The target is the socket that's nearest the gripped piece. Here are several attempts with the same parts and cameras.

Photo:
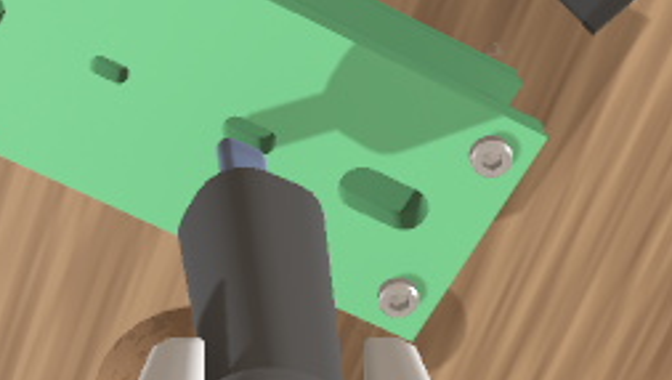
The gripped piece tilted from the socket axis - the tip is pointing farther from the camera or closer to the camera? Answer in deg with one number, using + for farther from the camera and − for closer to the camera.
-4

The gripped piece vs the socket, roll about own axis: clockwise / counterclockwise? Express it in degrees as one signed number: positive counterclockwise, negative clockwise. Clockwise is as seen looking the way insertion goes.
-1

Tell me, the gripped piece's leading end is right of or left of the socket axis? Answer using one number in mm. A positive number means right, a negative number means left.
-1.2

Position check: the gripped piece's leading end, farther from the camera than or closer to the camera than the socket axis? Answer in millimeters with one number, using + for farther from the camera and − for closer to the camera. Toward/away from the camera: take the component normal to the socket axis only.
0.6
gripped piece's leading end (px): (240, 152)

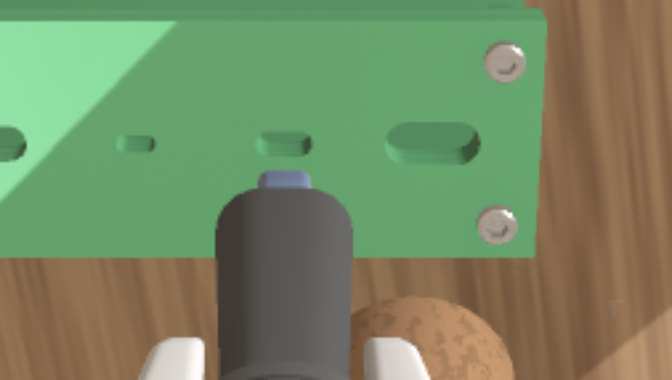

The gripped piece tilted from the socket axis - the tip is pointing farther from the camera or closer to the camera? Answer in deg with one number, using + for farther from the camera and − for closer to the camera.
0

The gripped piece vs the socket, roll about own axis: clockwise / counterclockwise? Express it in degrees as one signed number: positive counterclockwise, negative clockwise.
0

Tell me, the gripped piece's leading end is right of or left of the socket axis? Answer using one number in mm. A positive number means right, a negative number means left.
0.0

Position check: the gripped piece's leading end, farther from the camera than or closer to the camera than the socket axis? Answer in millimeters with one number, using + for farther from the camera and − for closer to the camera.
0.0
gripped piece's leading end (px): (284, 179)

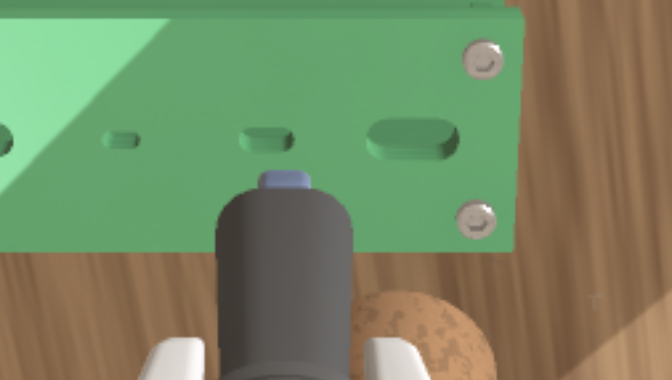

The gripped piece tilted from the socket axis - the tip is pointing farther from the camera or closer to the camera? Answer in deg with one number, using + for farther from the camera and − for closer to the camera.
0

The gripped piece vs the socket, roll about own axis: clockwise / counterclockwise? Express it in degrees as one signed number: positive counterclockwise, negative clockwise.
0

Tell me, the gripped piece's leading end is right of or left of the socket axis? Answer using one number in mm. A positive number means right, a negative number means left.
2.4

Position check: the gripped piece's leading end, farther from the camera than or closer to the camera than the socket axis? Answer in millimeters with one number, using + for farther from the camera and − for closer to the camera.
-0.9
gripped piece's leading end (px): (284, 179)

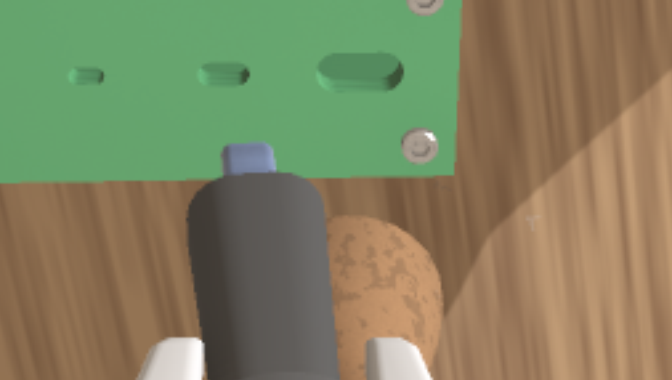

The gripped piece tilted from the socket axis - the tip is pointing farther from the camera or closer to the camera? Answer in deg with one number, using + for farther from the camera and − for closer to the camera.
-4

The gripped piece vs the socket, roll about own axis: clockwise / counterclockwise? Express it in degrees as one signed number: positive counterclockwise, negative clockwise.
0

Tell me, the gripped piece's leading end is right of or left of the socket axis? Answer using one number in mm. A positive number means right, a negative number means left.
3.3

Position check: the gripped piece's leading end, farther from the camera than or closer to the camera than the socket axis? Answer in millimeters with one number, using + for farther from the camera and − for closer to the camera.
-2.0
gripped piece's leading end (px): (246, 151)

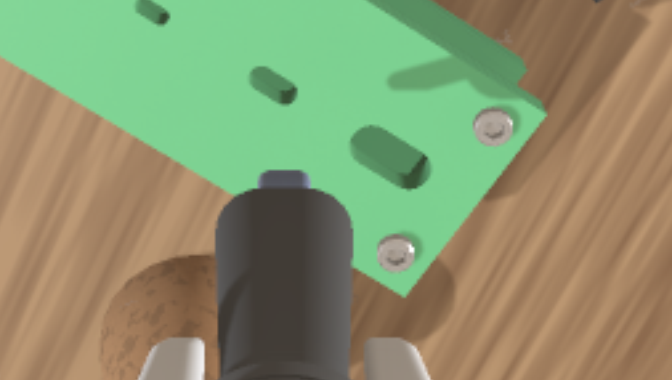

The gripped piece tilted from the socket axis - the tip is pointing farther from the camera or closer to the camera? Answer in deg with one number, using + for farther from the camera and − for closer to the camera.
0

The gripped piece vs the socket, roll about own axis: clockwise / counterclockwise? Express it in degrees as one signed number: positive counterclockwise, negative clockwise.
34

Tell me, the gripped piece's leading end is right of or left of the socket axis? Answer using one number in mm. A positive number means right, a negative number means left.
1.6

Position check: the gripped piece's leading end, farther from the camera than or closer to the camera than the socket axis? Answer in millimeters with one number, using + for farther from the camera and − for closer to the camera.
4.8
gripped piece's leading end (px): (284, 179)

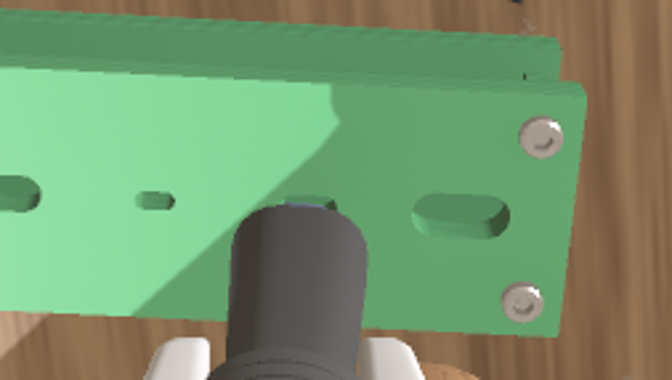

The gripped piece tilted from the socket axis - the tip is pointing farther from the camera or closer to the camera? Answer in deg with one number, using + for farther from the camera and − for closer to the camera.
7

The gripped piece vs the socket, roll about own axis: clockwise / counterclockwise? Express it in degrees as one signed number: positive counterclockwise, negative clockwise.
0

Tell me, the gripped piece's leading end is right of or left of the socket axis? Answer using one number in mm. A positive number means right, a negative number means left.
-0.7

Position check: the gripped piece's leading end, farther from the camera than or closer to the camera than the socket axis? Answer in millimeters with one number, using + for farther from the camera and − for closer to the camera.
-1.1
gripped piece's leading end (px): (303, 213)

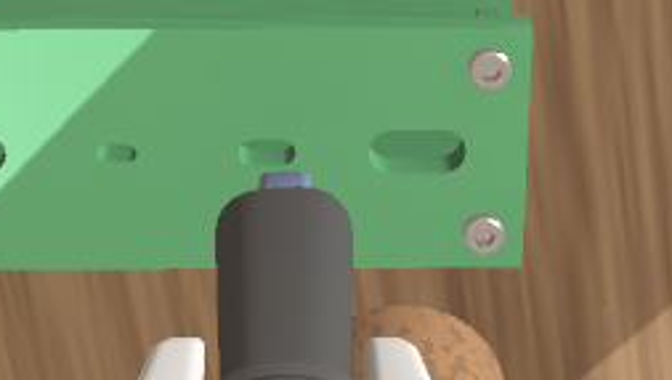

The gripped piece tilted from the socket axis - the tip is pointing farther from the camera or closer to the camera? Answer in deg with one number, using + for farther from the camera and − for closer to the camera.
0

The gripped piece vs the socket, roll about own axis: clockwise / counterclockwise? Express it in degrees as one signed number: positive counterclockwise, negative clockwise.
3

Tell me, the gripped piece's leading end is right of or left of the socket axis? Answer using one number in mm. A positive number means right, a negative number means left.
2.3

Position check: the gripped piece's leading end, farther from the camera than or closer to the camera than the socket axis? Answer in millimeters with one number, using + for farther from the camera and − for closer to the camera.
-0.1
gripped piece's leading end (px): (284, 179)

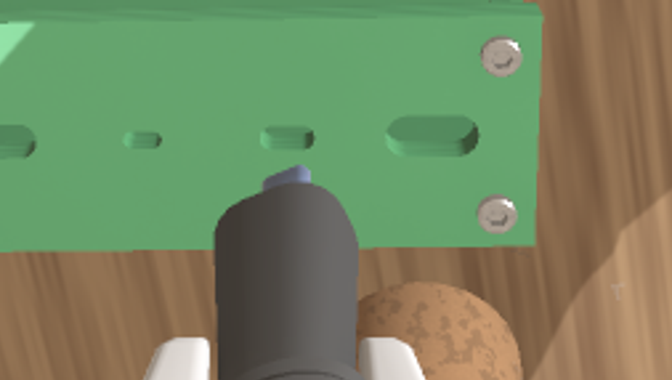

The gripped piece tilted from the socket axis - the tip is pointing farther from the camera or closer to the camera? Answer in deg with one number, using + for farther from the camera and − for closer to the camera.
1

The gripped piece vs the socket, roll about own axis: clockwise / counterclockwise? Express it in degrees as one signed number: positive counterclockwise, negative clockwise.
23

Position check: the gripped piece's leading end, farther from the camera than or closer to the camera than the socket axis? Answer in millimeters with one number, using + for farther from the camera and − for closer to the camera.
-1.4
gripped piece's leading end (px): (286, 179)
